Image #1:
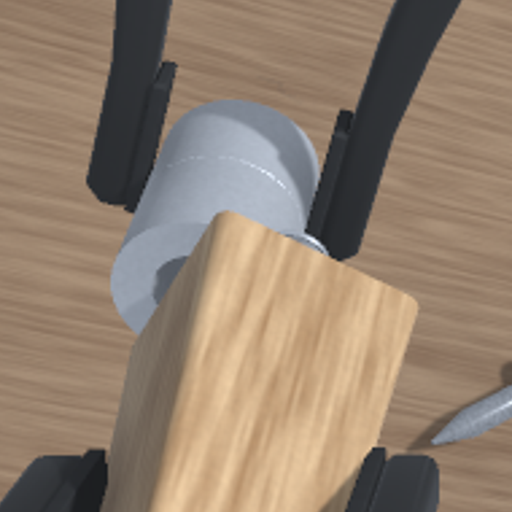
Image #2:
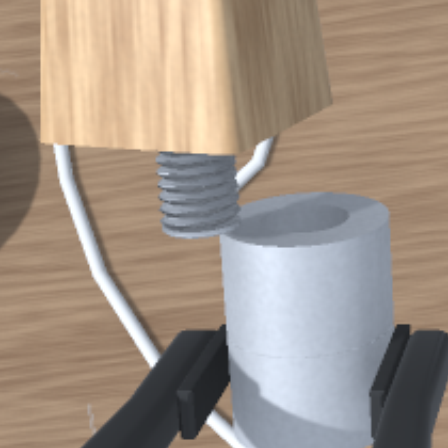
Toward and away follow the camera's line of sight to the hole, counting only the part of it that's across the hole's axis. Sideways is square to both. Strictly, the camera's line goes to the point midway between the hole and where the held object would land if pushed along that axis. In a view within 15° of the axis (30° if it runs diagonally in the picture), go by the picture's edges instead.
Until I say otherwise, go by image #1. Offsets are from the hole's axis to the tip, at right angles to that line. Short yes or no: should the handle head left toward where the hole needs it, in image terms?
Yes
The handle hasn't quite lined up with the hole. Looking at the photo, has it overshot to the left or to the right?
It has overshot to the right.
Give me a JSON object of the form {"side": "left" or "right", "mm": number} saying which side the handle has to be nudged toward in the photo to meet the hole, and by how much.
{"side": "left", "mm": 8.2}
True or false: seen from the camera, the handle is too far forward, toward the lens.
True
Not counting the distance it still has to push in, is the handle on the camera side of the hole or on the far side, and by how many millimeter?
On the camera side, 9.1 mm.
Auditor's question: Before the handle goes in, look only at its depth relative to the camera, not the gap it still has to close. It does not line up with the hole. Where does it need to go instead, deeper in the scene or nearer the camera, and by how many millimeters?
Deeper in the scene, 9.1 mm
